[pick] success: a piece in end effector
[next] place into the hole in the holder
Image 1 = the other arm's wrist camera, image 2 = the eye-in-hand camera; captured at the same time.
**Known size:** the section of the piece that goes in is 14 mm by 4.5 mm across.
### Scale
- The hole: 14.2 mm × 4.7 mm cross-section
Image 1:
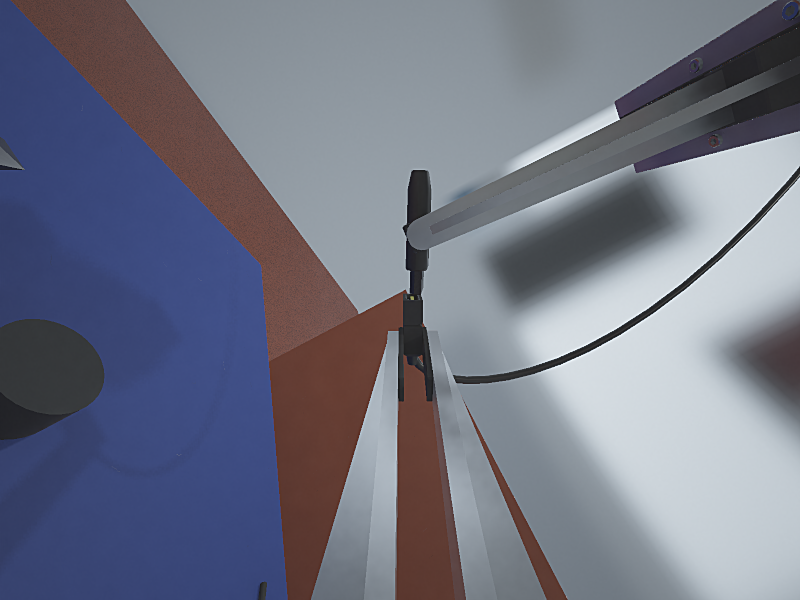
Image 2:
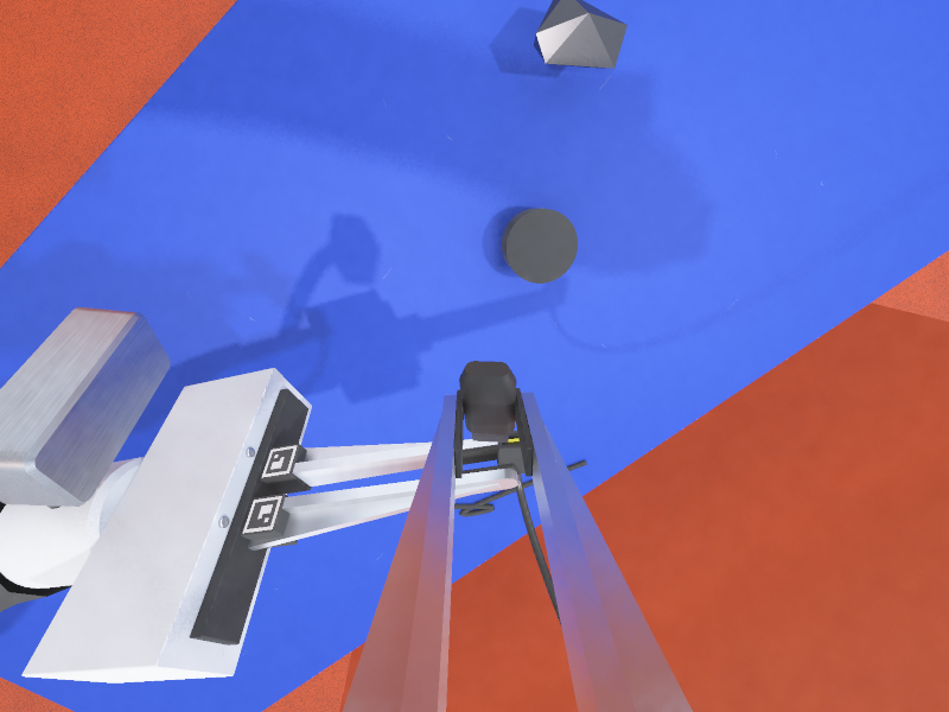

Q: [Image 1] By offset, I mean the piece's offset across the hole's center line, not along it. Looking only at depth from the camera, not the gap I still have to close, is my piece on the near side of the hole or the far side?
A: It's on the near side.

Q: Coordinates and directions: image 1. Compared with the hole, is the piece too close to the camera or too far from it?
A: Too close

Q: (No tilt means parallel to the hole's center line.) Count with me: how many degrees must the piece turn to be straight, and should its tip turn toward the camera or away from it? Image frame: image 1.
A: 2 degrees, toward the camera.

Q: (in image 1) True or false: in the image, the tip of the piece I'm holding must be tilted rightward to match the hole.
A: True

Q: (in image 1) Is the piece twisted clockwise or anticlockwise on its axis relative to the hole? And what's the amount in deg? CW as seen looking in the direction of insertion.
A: 7 degrees clockwise

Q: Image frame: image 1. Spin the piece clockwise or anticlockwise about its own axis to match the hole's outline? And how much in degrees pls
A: 7 degrees anticlockwise

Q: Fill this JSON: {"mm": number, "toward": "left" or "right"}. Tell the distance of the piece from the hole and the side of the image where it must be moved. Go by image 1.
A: {"mm": 2, "toward": "left"}

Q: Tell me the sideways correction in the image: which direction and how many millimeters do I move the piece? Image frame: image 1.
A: Left, 2 mm

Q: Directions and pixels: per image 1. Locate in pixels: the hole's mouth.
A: (412, 296)

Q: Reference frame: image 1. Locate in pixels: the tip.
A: (416, 291)

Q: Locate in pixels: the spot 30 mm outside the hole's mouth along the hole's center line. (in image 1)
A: (412, 224)

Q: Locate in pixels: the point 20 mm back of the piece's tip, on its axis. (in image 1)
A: (418, 239)

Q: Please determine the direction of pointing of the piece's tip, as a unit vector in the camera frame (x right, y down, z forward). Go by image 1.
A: [-0.02, 0.97, 0.22]

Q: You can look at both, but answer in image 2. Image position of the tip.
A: (490, 437)

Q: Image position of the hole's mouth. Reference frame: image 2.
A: (520, 439)

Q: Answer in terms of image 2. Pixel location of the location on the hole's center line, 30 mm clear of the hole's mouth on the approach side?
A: (525, 394)

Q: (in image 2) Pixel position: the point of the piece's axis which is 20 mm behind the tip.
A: (489, 409)

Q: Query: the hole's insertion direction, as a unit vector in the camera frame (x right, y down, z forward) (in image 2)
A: [0.02, 0.67, 0.74]

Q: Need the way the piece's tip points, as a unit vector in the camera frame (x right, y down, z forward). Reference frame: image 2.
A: [0.06, 0.64, 0.77]

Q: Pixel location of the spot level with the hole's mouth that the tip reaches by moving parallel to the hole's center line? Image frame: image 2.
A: (490, 442)

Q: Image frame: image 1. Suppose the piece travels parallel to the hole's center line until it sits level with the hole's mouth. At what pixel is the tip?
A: (416, 302)

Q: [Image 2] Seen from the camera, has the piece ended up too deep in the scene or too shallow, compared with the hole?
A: Too shallow

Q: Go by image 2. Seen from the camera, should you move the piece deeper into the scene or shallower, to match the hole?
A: Deeper
